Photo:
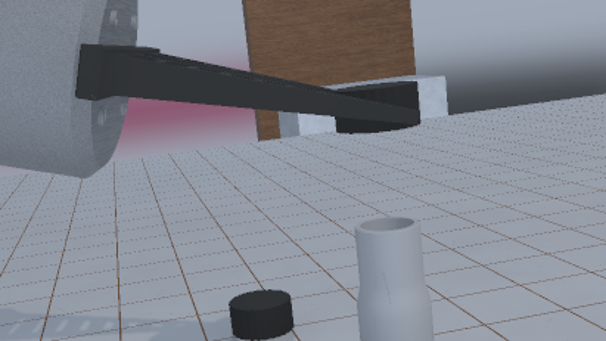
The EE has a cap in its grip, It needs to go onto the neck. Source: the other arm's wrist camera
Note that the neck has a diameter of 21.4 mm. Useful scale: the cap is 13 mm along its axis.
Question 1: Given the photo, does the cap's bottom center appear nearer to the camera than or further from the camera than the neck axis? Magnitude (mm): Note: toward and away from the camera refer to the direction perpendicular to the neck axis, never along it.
0 mm

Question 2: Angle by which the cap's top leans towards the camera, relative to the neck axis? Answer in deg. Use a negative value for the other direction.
0.1
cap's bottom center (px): x=378, y=127
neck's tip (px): x=386, y=223
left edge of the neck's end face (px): x=355, y=226
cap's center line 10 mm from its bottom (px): x=375, y=96
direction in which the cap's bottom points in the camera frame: [0.12, 0.98, 0.18]
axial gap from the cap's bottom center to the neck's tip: 32 mm
